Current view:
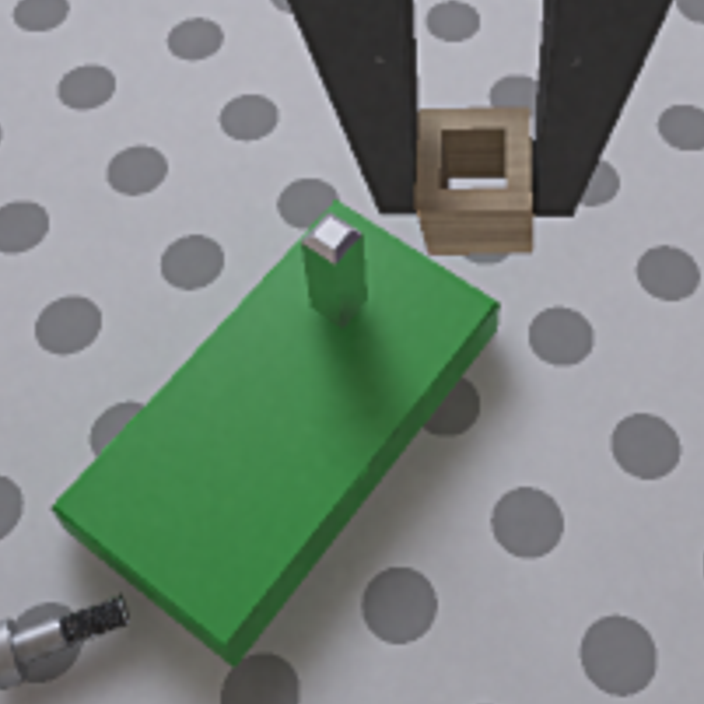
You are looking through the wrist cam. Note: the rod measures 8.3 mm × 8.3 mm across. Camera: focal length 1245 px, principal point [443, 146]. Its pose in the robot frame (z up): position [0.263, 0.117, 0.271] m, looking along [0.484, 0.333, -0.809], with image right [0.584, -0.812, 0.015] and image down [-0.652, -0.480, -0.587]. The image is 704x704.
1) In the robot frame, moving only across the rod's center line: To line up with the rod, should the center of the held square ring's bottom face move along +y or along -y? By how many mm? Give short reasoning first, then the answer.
Move right ≈ -24.9 mm, along [0.62, -0.79, 0.00]
Move farther from the camera ≈ 20.8 mm, along [0.79, 0.62, 0.00]
y: -24.9 × -0.79 + 20.8 × 0.62 = 32.6 mm
Answer: +y, 32.6 mm
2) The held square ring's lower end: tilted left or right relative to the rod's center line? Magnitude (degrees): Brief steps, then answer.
Lower end at [480, 206]
10 mm back along its center line: [476, 178]
If it were straight, that would be at [483, 168]
The difference has a component of 7.2 px left
At about 6.92 px/mm, that's 7.2 / 6.92 = 1.0 mm
Its upper end leans asin(1.0 / 10) = 6° that way, so its lower end points right
Answer: right, 6 degrees
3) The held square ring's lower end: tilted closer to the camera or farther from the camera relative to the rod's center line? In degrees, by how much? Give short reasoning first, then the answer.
Lower end at [480, 206]
10 mm back along its center line: [476, 178]
If it were straight, that would be at [483, 168]
The difference has a component of 9.1 px closer to the camera
At about 5.71 px/mm, that's 9.1 / 5.71 = 1.6 mm
Its upper end leans asin(1.6 / 10) = 9° that way, so its lower end points farther from the camera
Answer: farther, 9 degrees
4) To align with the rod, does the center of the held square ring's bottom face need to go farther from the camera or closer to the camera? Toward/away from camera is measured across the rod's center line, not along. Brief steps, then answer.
Lower end at [480, 206], rod at [331, 232]
Gap along the axis ≈ 39.5 mm
Pushed straight on, it lands at [471, 328]
Its miss has a component of 99.8 px closer to the camera
Scale that way ≈ 4.81 px/mm
Offset = 99.8 / 4.81 = 20.7 mm
Answer: farther
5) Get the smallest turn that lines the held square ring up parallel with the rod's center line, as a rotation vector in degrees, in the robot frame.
[-1, 11, 0]
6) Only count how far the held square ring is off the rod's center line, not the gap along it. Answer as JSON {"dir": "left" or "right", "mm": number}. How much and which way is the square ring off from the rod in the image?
{"dir": "right", "mm": 24.9}
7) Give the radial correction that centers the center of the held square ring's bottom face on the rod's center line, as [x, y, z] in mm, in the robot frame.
[0.9, 32.4, 0.0]
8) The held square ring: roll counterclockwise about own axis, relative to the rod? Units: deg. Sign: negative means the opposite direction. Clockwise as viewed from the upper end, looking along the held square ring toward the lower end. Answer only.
34
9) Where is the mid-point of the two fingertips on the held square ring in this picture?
[476, 186]
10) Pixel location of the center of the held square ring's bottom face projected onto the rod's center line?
[317, 101]
